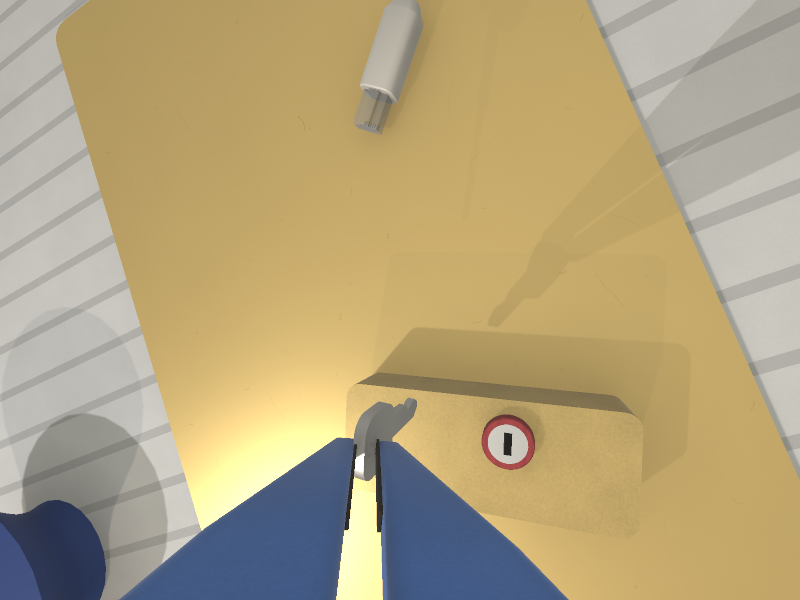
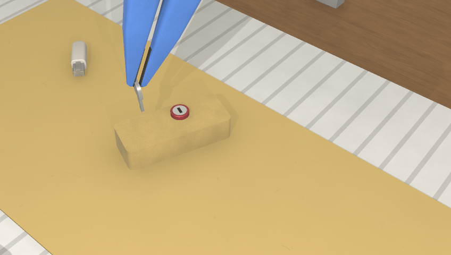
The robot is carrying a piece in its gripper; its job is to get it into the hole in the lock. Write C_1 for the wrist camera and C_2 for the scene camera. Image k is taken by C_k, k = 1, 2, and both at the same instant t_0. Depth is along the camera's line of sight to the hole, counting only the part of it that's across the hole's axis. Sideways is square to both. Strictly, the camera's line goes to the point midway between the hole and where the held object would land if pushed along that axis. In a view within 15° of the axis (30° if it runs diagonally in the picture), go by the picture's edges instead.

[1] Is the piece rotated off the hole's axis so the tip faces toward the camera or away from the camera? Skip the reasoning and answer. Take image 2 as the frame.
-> Away

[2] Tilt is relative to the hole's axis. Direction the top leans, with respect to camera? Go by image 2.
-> Toward the camera.

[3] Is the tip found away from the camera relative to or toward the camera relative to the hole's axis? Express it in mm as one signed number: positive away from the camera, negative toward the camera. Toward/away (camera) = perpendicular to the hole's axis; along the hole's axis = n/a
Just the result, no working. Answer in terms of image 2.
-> -1

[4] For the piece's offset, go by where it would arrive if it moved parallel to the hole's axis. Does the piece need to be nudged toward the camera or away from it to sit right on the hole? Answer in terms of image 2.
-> Away from it

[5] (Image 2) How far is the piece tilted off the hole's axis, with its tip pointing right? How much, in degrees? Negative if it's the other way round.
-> 4
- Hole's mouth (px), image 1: [507, 444]
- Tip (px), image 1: [413, 403]
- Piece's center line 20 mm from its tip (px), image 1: [390, 424]
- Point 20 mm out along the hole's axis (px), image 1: [505, 467]
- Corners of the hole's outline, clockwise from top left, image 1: [504, 432], [512, 433], [511, 455], [503, 454]
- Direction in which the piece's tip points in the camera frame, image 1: [0.39, -0.10, 0.91]
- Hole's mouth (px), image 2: [179, 110]
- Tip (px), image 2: [142, 110]
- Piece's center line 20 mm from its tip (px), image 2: [139, 96]
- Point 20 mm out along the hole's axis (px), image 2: [179, 94]
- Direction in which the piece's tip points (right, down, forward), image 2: [0.03, 0.62, 0.79]
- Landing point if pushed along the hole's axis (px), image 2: [142, 113]
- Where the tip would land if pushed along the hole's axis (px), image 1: [416, 401]
